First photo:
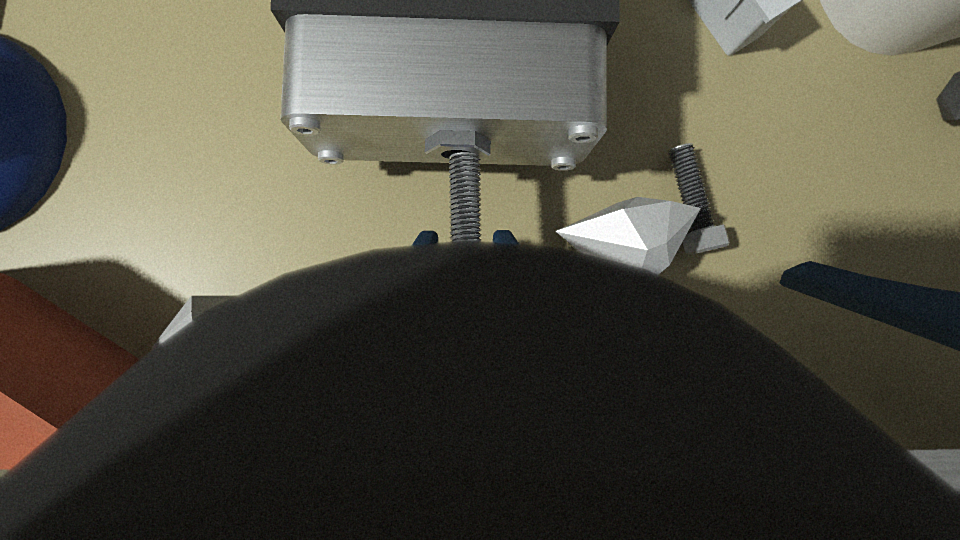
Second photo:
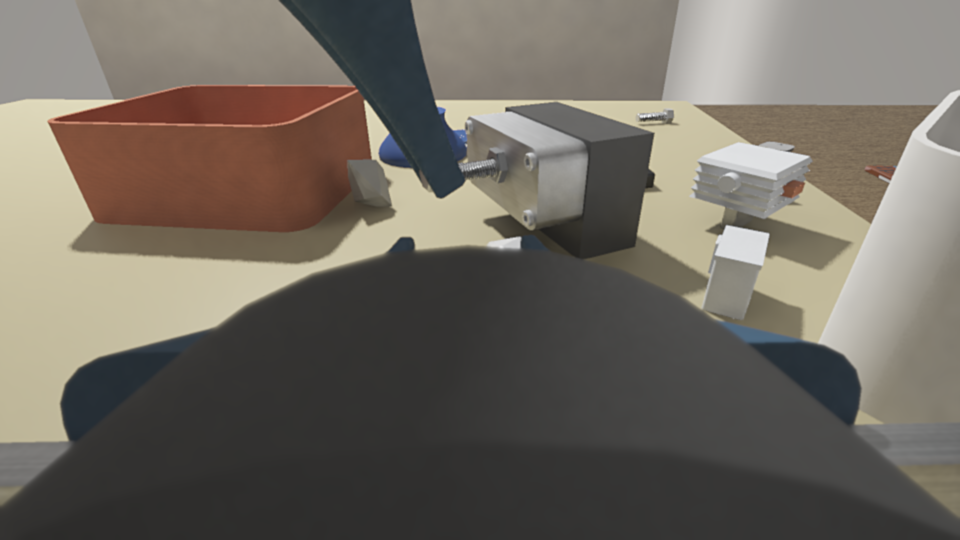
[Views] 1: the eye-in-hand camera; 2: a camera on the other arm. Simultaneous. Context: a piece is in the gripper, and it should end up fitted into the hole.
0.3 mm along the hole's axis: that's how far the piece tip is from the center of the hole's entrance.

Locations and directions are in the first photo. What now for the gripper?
Swing the piece's rear end 2° to the far side, pivoting on its tip. Move the piece 1.8 mm left. Then push it straight in.
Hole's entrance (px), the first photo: (457,155)
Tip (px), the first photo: (464,156)
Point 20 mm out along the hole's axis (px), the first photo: (455,234)
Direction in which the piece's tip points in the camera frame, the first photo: [-0.02, -0.99, 0.13]
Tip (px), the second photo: (493,168)
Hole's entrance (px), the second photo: (492,166)
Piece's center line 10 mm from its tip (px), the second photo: (473,170)
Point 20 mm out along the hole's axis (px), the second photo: (451,172)
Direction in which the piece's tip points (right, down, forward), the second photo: [0.90, -0.19, 0.39]
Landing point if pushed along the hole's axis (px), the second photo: (494,167)
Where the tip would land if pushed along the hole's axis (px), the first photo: (464,155)
